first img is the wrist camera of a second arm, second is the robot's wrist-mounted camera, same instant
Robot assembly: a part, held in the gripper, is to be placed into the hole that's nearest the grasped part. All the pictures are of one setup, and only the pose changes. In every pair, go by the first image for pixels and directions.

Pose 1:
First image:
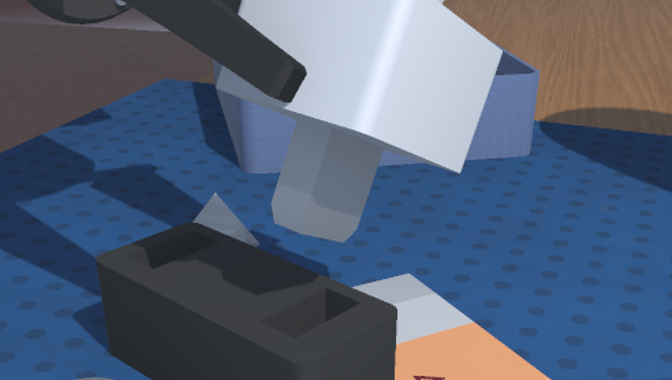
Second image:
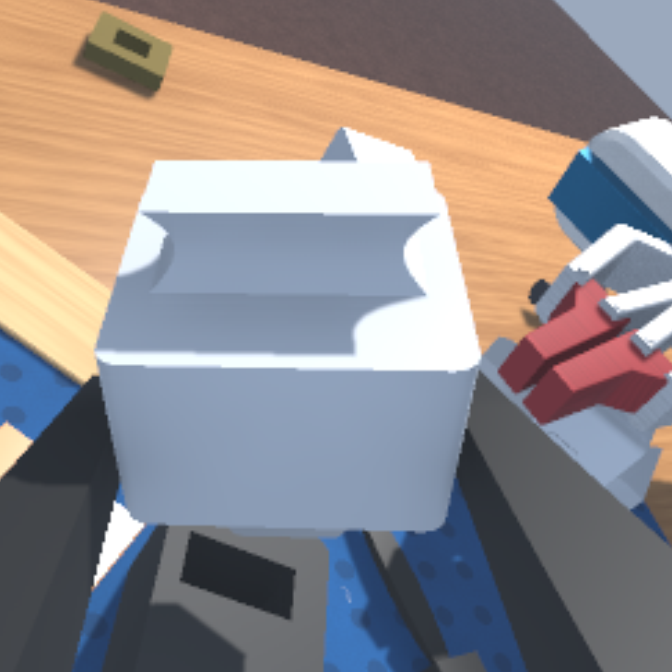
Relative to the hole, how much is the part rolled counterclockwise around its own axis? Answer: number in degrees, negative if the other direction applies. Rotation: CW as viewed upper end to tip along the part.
+3
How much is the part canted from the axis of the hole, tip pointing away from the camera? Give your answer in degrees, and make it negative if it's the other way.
-19
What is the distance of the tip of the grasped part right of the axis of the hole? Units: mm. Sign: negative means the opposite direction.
0.0
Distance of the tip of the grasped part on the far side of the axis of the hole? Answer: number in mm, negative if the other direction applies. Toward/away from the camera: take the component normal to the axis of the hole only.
+0.2
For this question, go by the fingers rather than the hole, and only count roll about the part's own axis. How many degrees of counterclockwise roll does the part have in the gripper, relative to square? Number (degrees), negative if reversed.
-3
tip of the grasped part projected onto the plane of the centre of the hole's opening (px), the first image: [311, 311]
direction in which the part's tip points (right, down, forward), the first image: [-0.32, 0.93, 0.18]

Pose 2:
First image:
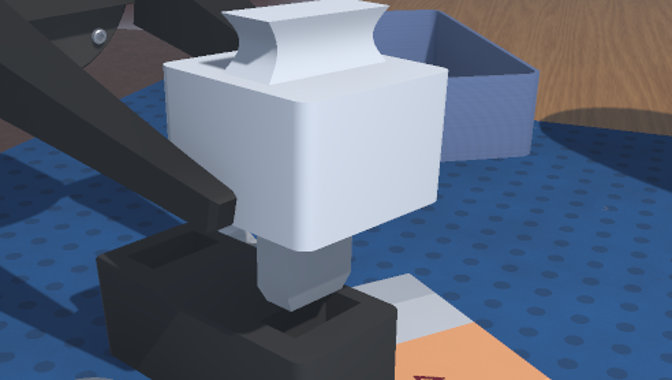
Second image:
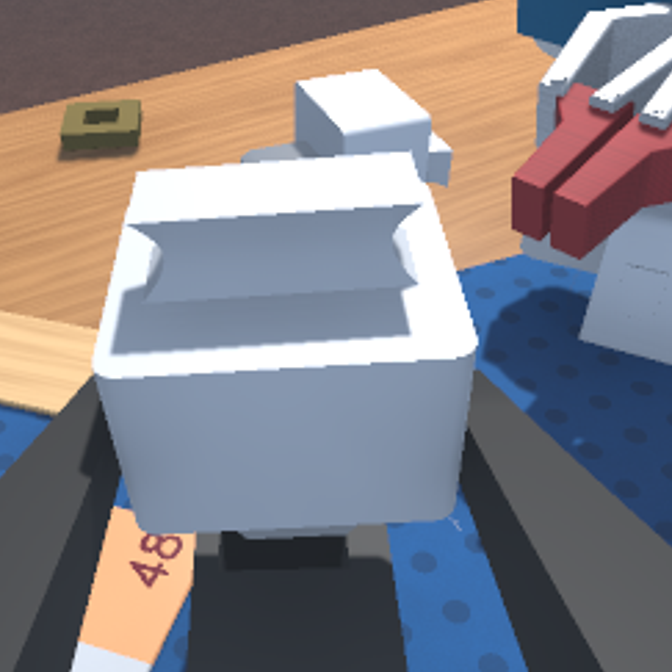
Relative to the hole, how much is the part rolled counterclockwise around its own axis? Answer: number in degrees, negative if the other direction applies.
0
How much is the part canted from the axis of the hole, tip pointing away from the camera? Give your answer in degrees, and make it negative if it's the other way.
-2
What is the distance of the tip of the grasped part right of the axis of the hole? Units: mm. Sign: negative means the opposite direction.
-1.7
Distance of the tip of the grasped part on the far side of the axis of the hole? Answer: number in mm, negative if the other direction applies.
-2.5
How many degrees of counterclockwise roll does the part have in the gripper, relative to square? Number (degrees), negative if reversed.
0
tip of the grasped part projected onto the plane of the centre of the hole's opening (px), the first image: [305, 316]
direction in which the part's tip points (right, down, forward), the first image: [-0.04, 0.87, 0.48]

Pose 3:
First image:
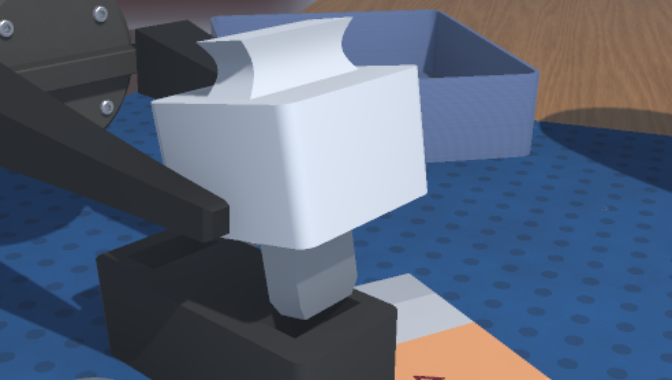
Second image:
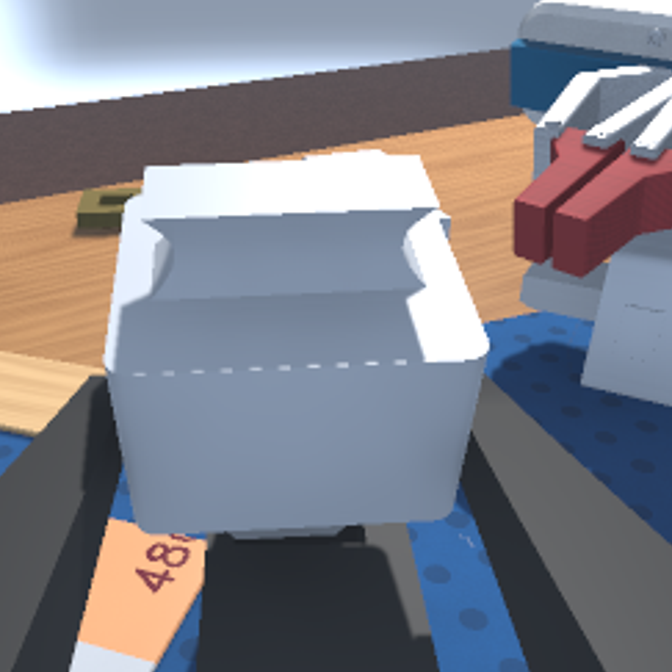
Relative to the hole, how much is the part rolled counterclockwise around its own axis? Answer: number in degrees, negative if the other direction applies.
+3
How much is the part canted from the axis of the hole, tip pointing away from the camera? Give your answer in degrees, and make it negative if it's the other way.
-7
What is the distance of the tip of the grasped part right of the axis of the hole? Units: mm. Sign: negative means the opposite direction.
+1.6
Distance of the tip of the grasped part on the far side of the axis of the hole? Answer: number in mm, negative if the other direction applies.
+2.3
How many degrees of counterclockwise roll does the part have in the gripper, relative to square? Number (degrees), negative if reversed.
+3
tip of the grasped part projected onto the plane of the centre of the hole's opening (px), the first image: [316, 307]
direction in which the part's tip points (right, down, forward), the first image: [0.11, 0.91, 0.40]
